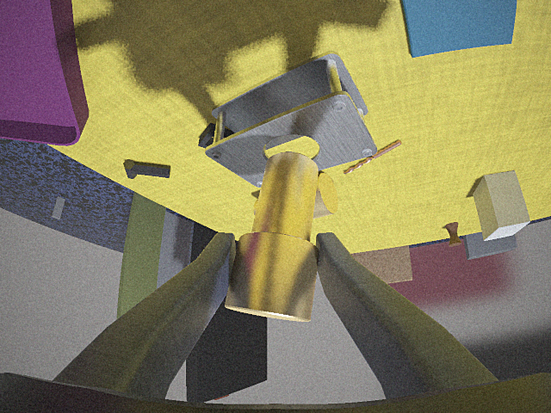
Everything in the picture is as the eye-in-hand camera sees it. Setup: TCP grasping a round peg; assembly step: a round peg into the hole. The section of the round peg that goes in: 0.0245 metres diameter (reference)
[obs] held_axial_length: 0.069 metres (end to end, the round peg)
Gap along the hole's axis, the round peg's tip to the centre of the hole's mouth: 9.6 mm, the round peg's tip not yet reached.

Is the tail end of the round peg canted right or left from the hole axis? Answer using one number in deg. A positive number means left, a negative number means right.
9
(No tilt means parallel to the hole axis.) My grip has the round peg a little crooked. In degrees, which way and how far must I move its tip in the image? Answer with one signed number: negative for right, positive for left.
9°
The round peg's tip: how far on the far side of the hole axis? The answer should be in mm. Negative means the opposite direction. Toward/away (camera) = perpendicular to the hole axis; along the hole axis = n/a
-4.0
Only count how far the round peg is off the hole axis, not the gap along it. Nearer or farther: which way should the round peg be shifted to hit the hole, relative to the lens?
Farther
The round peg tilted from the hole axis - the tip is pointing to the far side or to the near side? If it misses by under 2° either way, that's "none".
Far side
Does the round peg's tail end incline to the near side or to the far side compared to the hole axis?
Near side
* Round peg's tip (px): [292, 164]
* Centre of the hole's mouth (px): [292, 152]
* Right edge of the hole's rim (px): [319, 152]
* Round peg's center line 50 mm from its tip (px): [275, 269]
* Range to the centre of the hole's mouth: 13.9 cm
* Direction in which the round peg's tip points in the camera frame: [0.16, -0.89, 0.42]
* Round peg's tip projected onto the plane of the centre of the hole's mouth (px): [292, 148]
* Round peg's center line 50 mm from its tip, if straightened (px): [295, 271]
